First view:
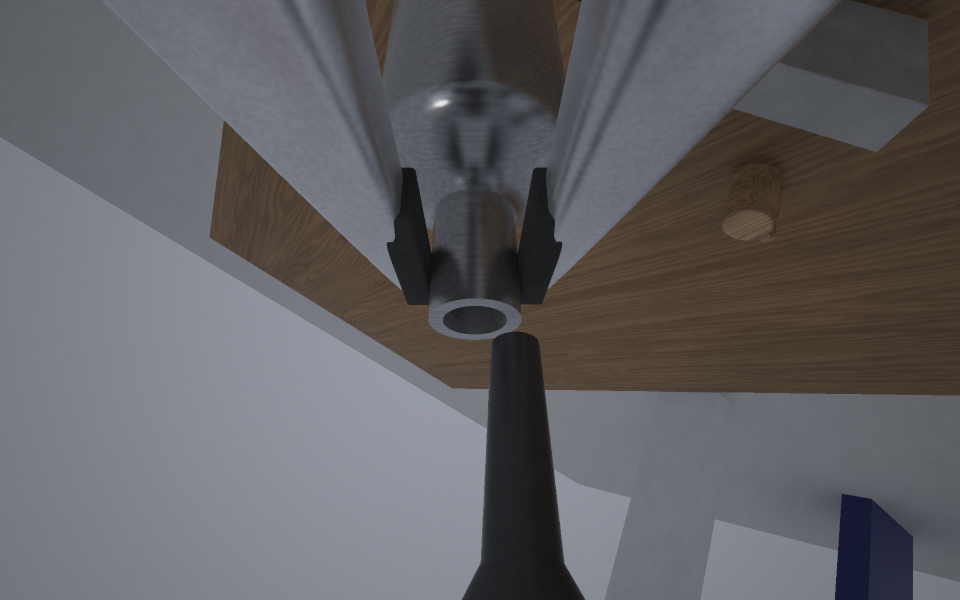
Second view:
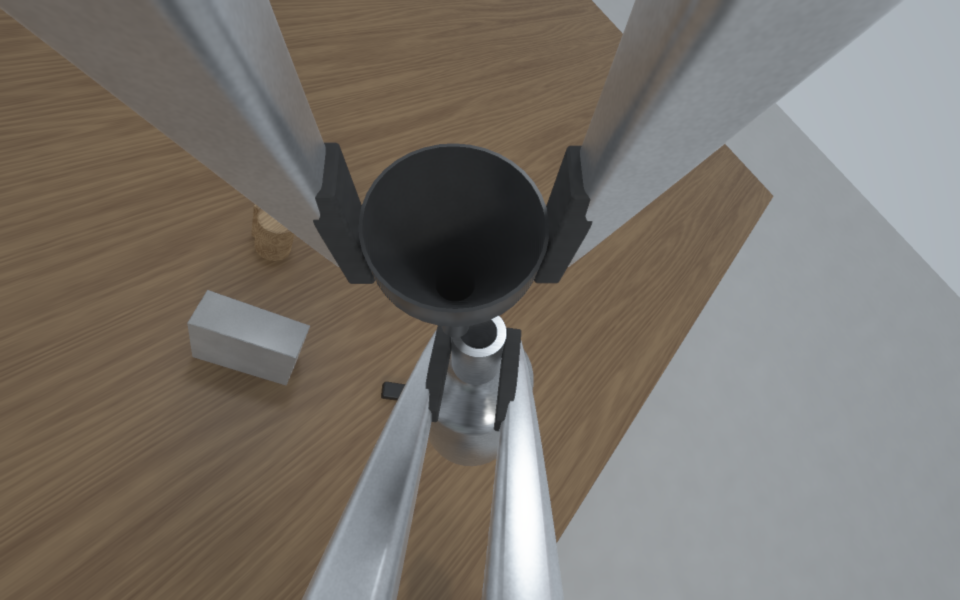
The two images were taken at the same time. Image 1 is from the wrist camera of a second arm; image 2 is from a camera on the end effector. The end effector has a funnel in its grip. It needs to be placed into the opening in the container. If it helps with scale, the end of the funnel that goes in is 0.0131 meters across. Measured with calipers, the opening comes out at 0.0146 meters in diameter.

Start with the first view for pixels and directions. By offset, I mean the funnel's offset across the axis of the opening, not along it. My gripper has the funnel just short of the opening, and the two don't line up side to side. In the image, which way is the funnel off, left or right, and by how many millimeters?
Right, 9 mm

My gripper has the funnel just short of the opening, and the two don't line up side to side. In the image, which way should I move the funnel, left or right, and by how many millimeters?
Left, 9 mm

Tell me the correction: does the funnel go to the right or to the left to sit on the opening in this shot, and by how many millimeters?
To the left, 9 millimeters

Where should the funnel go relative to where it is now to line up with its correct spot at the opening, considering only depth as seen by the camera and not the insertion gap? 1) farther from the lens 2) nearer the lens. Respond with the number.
1

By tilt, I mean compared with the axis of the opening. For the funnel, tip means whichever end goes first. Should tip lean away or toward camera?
toward

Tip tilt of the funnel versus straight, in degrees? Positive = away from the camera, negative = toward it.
+11.1°

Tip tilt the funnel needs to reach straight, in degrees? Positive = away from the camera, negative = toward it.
-11.1°
